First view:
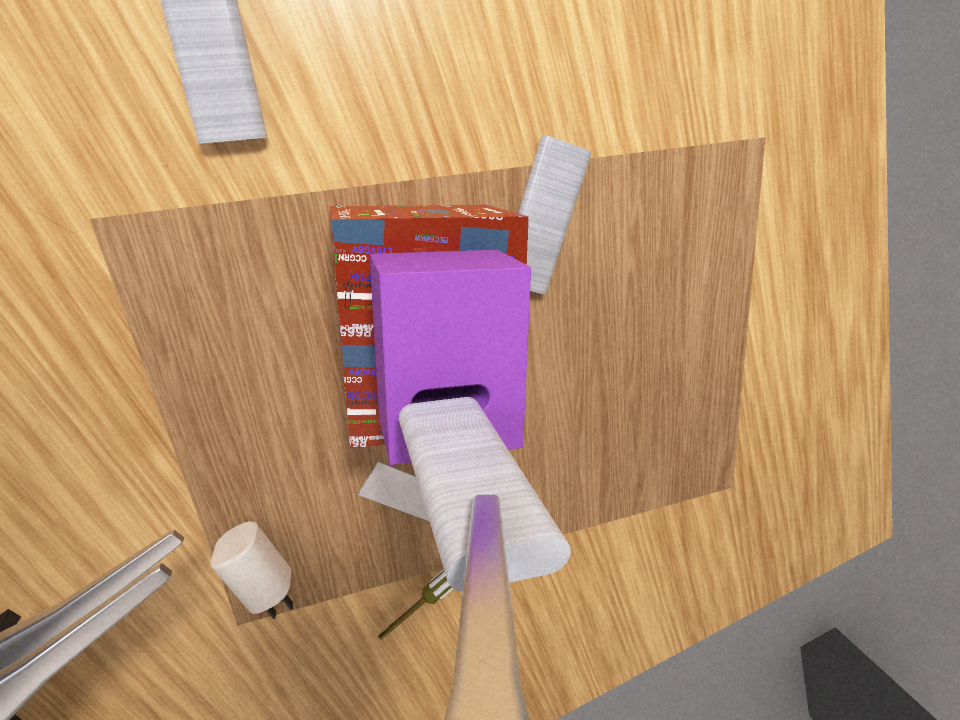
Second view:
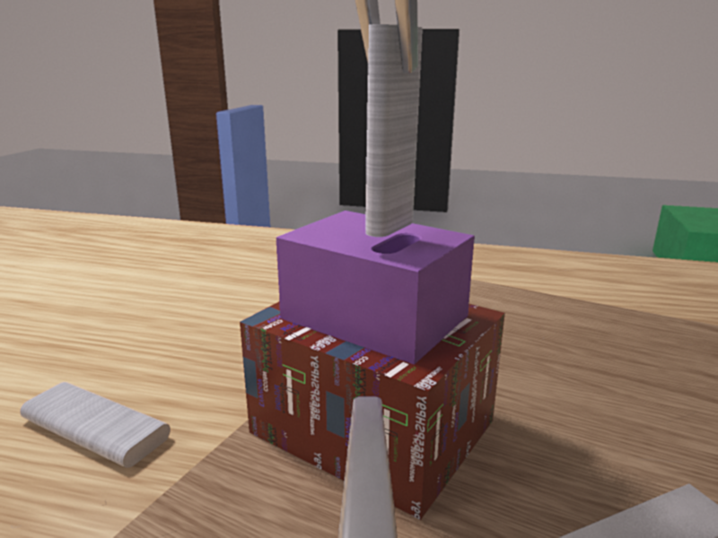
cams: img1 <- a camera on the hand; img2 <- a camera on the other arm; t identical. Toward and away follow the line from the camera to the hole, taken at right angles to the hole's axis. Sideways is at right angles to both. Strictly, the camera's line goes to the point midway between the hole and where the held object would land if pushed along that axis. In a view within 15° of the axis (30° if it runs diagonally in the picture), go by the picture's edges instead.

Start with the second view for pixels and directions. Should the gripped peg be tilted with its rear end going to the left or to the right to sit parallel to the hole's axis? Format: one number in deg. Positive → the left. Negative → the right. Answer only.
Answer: 0.5
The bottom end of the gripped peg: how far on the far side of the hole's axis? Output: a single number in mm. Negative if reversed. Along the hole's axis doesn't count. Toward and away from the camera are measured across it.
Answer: -6.3
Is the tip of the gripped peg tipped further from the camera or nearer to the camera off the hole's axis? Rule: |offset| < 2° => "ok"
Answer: ok
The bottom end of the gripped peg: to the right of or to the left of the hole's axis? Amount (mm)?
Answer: 3.8 mm left
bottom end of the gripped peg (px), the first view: (439, 413)
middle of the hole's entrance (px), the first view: (451, 401)
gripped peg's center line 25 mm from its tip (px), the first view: (453, 442)
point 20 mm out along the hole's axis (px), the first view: (462, 422)
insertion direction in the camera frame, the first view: [-0.26, -0.34, 0.90]
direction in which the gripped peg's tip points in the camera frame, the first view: [-0.27, -0.34, 0.90]
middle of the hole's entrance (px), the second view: (397, 242)
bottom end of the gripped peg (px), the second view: (389, 227)
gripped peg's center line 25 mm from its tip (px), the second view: (391, 177)
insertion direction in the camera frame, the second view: [0.00, 0.93, 0.37]
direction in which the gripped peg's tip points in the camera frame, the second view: [-0.01, 0.93, 0.37]
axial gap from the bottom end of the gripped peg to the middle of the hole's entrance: 10.1 mm
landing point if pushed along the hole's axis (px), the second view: (389, 246)
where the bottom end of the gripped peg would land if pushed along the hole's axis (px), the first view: (435, 403)
